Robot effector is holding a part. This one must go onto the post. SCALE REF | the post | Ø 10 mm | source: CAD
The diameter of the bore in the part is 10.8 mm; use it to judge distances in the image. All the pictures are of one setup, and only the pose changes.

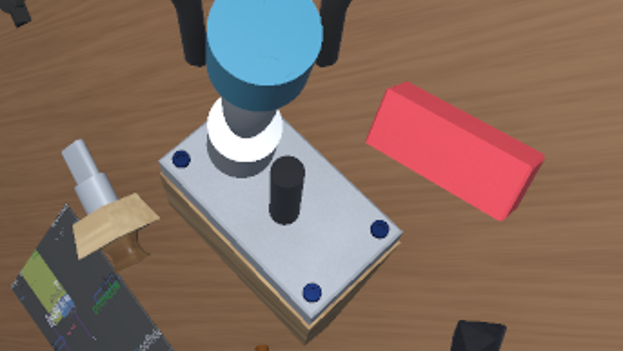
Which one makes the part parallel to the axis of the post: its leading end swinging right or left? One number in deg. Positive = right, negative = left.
5

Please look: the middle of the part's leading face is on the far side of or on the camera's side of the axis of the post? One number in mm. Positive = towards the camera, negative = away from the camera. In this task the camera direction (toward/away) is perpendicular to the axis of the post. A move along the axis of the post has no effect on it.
-4

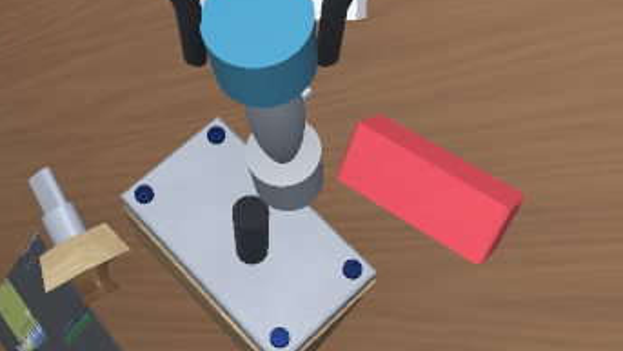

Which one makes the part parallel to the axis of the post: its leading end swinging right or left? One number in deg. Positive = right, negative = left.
-6

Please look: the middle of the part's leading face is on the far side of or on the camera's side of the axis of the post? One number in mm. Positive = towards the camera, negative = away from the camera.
-9

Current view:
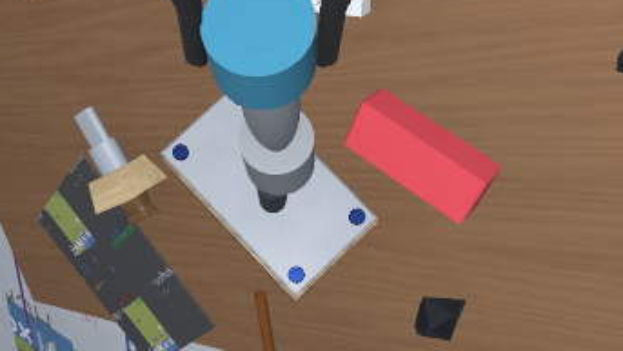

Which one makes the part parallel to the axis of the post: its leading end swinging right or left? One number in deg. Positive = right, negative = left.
-3

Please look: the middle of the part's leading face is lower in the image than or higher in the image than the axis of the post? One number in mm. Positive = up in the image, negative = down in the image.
-1

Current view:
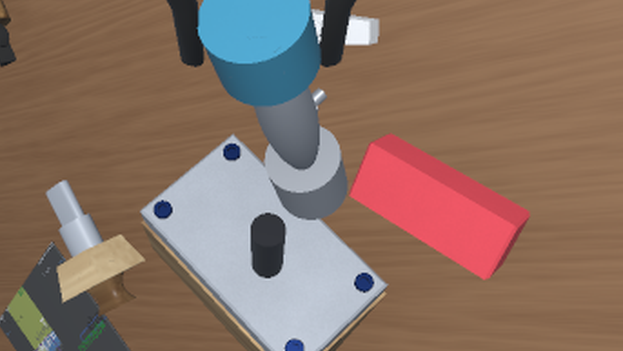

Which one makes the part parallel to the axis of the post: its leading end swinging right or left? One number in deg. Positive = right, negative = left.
-12

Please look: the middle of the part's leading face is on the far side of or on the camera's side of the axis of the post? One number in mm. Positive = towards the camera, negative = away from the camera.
-9
